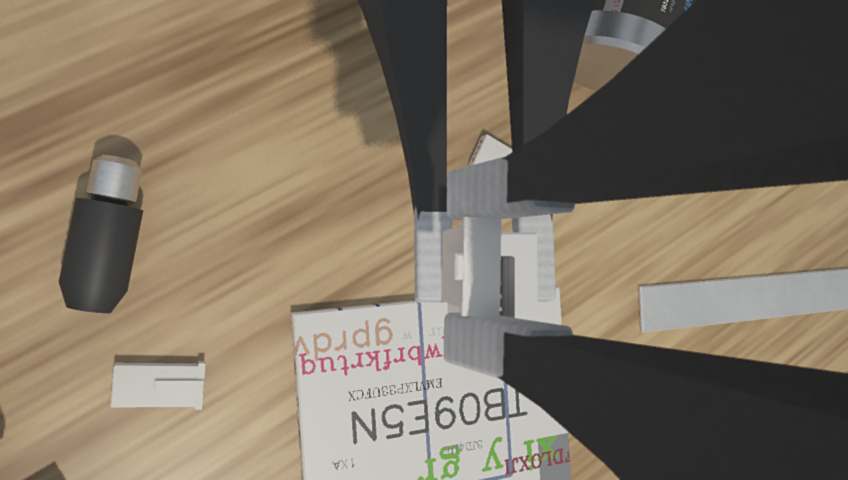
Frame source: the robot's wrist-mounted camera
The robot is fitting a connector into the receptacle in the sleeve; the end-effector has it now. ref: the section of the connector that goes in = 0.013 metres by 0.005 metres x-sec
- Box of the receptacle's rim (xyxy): [487, 255, 515, 325]
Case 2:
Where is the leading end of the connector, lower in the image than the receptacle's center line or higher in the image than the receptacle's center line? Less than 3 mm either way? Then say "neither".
Higher
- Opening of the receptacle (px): (501, 290)
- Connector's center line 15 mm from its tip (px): (468, 266)
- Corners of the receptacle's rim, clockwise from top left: (487, 255), (514, 255), (515, 324), (487, 325)
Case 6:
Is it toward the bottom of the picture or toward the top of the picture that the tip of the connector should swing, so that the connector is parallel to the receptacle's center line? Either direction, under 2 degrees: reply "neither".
neither
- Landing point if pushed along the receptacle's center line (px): (451, 266)
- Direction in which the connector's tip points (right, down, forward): [-0.10, 0.03, 0.99]
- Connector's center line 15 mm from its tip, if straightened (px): (468, 266)
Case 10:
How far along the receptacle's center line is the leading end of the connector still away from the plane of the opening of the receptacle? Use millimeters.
Unclear when looking along the axis: roughly 2 to 17 mm. A look from the side would help.
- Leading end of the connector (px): (455, 266)
